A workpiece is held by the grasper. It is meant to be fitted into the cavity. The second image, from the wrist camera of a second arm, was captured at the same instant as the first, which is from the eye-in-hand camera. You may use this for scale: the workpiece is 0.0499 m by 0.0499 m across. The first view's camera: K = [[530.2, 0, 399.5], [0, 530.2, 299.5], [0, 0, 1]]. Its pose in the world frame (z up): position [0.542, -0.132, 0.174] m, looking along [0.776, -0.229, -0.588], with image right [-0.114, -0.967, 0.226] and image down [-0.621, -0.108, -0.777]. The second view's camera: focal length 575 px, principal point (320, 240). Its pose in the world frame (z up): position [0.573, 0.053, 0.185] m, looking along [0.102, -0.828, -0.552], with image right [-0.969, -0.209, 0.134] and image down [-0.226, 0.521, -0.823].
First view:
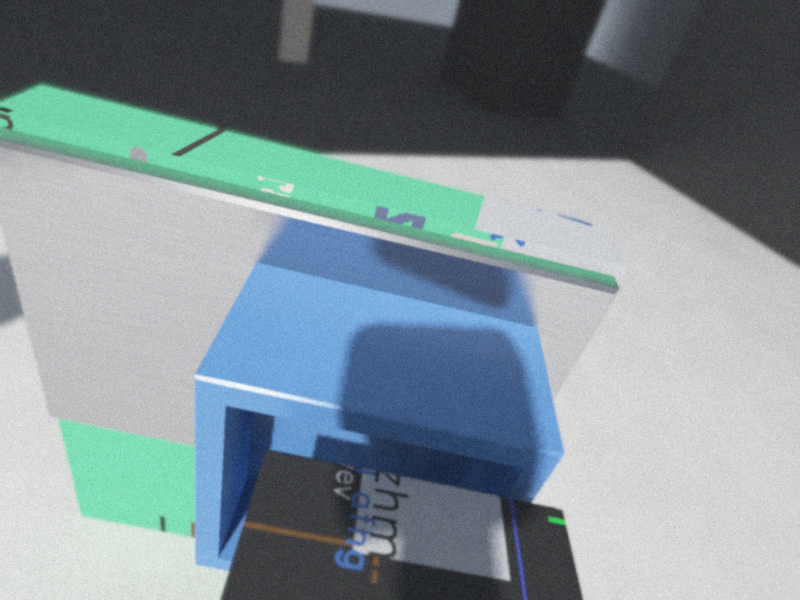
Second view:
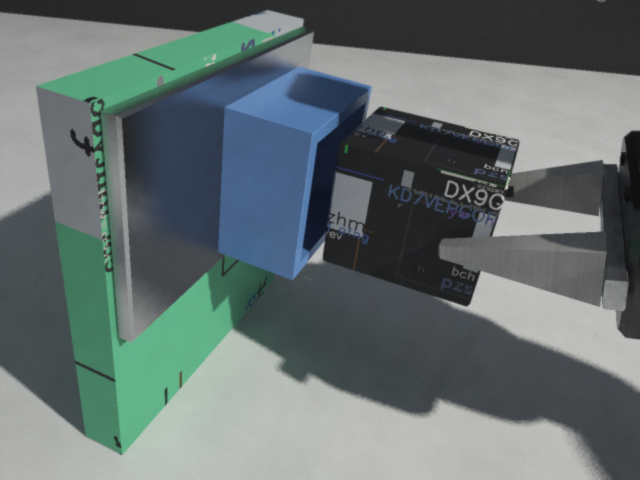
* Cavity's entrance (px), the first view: (351, 519)
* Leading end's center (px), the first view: (383, 554)
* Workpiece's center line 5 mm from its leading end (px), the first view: (381, 581)
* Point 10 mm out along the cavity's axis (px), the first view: (343, 570)
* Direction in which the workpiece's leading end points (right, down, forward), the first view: [0.04, -0.57, 0.82]
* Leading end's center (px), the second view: (350, 180)
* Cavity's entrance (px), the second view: (334, 180)
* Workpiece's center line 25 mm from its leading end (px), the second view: (409, 196)
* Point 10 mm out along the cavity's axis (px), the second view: (357, 187)
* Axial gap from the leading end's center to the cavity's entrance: 4.9 mm
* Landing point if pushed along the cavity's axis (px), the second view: (339, 177)
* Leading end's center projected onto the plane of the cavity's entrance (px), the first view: (385, 530)

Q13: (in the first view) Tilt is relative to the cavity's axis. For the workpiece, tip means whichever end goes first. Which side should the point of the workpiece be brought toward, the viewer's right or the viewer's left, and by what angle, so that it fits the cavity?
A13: The viewer's right, 2°

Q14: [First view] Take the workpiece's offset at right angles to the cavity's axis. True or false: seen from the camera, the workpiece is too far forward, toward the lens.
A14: False

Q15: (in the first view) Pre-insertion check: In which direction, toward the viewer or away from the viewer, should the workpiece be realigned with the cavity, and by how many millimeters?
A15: Toward the viewer, 2.5 mm

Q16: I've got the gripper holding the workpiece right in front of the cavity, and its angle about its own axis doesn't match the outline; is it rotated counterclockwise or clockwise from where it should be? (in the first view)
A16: It's rotated 2° clockwise from where it should be.

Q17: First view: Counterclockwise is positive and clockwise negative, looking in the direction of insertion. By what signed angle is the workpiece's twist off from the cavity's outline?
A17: -2°

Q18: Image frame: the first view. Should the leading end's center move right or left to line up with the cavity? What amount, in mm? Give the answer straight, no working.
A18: 6.9 mm left

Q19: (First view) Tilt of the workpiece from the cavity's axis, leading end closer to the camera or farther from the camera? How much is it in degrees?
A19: 1 deg farther

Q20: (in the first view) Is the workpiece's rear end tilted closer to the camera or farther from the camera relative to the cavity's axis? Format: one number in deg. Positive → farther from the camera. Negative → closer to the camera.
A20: -1

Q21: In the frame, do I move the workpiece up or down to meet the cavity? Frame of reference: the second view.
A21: down
